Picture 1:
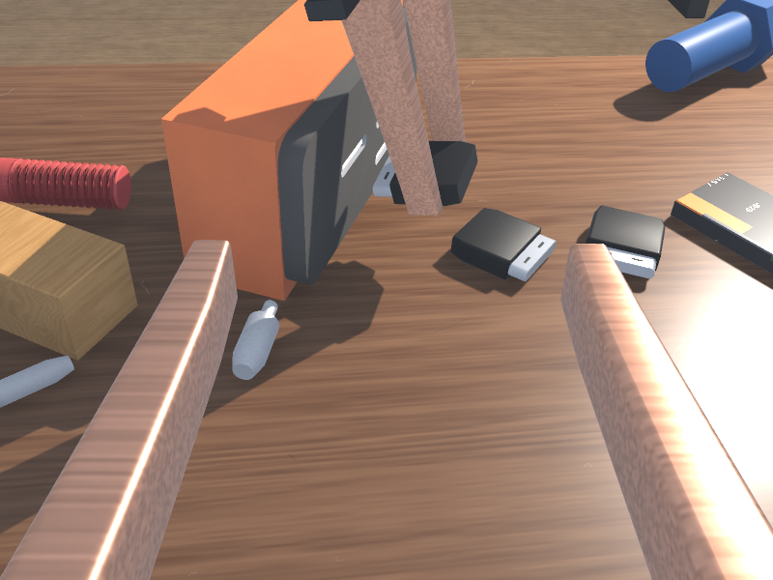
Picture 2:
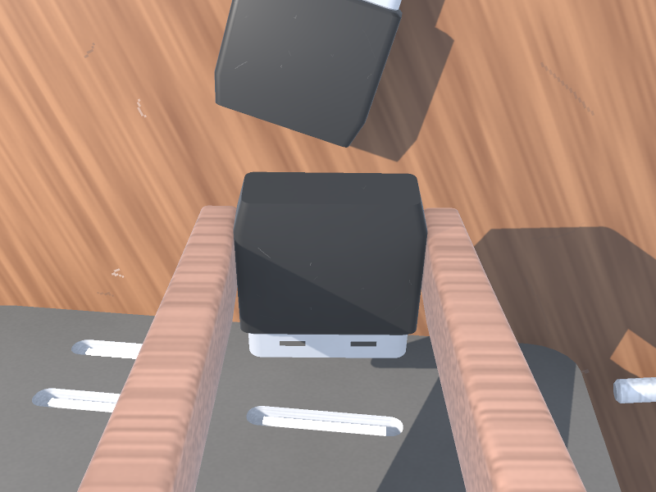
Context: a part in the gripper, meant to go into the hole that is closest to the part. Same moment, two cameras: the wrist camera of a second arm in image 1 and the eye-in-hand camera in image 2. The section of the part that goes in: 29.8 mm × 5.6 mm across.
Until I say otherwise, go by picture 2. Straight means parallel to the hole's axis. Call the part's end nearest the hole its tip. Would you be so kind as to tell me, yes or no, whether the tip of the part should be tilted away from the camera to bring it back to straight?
No
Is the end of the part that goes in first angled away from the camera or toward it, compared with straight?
away
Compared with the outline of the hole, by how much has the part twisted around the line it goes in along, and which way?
Anticlockwise, 7°.
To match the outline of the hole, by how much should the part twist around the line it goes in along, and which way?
Clockwise, 7°.
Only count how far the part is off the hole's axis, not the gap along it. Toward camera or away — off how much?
5 mm away from the camera.
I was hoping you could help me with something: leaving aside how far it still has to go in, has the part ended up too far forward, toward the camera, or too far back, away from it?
back
